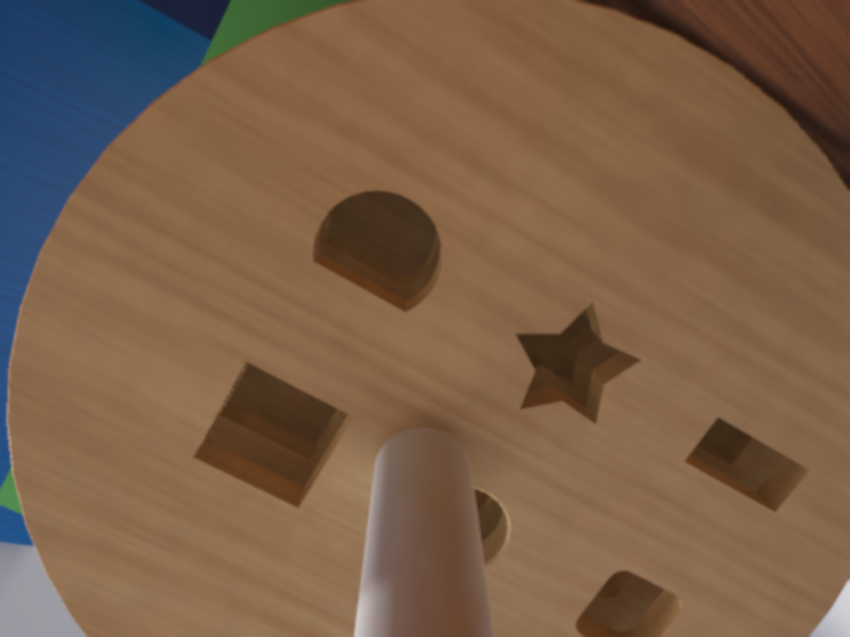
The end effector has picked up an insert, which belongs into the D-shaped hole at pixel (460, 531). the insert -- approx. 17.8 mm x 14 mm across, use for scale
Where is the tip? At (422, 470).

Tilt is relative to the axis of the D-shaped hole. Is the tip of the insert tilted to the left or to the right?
The tip is tilted to the right.
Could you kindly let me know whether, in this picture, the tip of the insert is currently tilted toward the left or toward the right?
The tip is tilted toward the right.
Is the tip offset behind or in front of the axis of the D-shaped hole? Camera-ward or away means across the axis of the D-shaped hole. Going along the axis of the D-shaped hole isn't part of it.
in front
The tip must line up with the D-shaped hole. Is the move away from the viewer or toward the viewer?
away
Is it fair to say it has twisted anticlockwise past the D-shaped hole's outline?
Yes
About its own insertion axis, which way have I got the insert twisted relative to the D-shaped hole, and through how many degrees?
Counterclockwise, through 31.0 degrees.
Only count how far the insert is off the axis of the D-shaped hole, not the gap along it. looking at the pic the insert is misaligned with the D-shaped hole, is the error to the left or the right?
to the left
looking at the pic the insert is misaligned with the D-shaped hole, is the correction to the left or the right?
to the right
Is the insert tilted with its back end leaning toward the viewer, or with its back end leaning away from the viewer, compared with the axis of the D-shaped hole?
away
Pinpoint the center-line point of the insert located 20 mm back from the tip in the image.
(423, 539)
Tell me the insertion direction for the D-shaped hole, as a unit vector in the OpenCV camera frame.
[-0.03, -0.28, 0.96]
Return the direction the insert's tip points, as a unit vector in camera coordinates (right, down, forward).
[-0.01, -0.32, 0.95]
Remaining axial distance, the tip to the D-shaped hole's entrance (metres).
0.0005 m
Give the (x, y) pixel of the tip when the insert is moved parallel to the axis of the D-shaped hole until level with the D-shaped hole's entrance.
(422, 469)
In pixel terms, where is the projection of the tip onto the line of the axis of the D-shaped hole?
(460, 532)
